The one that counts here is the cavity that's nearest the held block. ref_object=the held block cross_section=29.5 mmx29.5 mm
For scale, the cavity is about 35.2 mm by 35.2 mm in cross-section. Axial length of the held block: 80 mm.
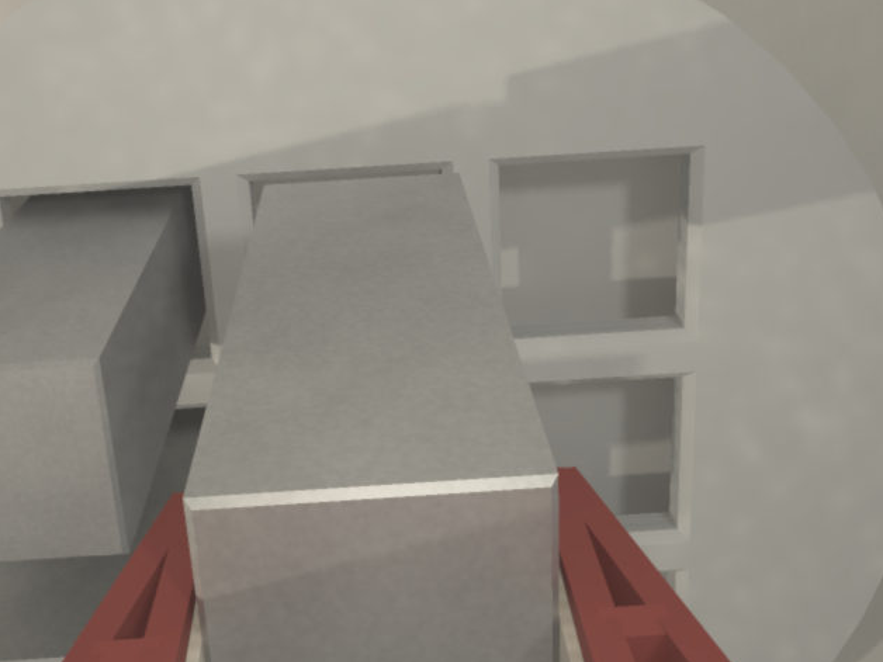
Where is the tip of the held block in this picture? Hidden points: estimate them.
[367, 267]
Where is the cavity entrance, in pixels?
[351, 268]
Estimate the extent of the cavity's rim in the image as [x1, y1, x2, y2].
[247, 172, 449, 359]
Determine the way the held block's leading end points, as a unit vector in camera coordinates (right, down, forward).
[-0.03, -0.30, 0.95]
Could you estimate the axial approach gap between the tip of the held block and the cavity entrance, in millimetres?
29.0
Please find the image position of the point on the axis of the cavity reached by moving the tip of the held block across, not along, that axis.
[351, 338]
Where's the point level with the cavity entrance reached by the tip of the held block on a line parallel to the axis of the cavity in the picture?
[365, 206]
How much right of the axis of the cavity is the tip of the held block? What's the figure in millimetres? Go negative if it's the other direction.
2.7
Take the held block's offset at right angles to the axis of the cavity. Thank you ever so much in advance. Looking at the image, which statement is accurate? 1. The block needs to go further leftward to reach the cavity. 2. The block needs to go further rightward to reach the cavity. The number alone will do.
1
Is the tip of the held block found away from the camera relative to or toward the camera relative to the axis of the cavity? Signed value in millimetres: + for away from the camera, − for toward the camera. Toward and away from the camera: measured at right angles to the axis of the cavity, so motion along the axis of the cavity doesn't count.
-12.2
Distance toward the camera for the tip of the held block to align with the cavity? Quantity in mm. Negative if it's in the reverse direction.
-12.2
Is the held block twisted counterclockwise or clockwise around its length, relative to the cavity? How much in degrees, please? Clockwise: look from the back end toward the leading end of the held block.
0°
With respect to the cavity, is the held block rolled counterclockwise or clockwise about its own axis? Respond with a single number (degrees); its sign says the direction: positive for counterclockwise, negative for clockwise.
0
